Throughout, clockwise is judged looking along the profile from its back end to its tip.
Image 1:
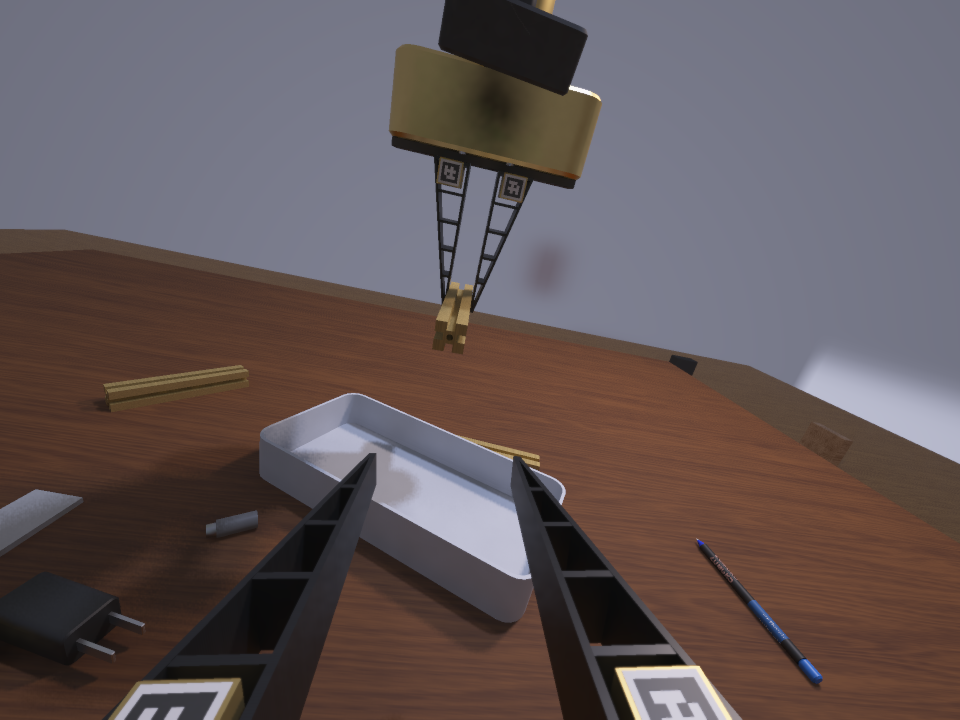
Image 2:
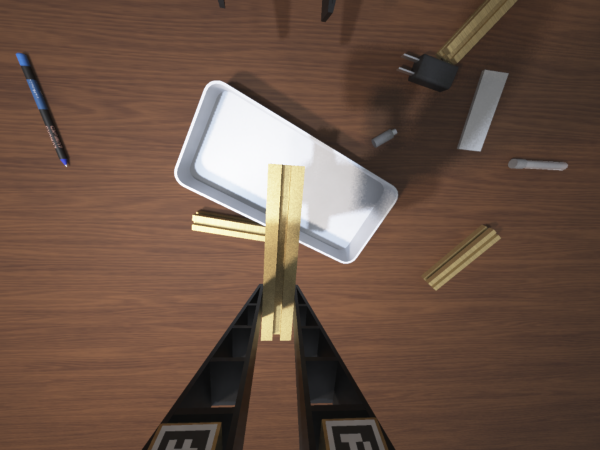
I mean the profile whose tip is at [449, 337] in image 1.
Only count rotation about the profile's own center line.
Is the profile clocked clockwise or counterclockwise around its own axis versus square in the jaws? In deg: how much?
2° clockwise
